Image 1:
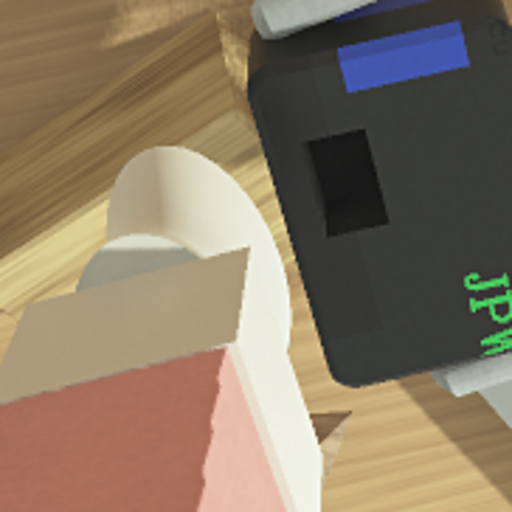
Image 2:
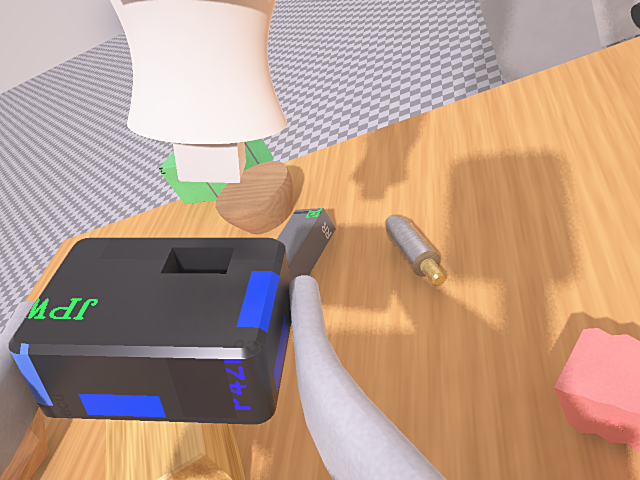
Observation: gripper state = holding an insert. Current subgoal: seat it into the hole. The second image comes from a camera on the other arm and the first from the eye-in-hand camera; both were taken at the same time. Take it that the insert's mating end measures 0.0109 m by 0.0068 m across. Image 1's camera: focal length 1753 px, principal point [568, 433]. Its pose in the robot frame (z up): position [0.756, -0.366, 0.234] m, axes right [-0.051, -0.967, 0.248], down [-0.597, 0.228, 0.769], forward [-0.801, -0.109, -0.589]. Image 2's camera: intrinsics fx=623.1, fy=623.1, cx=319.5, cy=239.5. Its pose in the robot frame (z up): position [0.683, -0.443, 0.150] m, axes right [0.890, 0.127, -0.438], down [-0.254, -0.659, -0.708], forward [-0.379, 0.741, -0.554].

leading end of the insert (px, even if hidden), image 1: [207, 241]
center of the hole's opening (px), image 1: [345, 184]
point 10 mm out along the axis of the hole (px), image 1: [348, 222]
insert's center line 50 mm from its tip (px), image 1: [159, 474]
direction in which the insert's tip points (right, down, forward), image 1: [-0.11, -0.46, 0.88]
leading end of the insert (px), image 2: [213, 173]
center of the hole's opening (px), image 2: [198, 260]
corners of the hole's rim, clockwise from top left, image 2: [172, 247], [234, 247], [226, 273], [160, 273]
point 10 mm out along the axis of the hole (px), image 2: [186, 211]
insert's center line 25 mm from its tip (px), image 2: [197, 33]
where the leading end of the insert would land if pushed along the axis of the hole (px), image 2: [220, 212]
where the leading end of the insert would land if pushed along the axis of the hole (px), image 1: [210, 208]
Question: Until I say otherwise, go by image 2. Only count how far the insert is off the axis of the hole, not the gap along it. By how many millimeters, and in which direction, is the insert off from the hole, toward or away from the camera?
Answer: 13.4 mm away from the camera
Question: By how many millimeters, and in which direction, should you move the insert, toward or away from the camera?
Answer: 13.4 mm toward the camera
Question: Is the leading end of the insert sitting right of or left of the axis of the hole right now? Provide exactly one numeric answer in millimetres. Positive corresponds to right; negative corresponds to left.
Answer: 5.6
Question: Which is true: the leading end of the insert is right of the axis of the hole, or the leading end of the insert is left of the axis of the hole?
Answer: right
